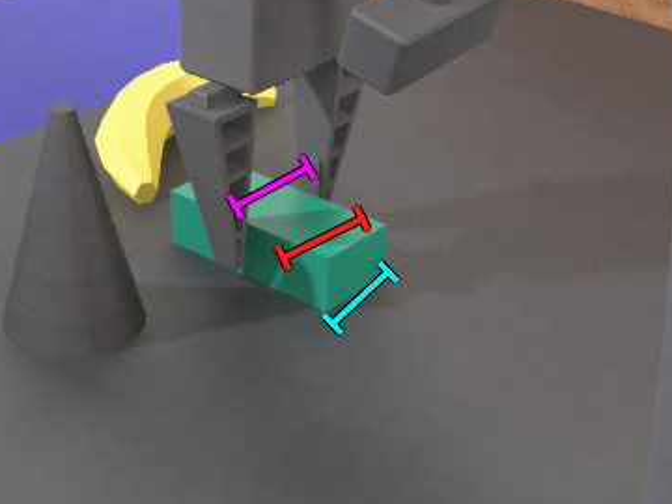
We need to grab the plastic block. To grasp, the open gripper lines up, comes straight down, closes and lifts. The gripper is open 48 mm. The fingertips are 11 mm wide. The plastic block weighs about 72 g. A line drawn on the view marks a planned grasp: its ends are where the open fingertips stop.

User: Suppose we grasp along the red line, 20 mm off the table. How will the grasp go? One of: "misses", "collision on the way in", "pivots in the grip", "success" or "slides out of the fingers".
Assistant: success
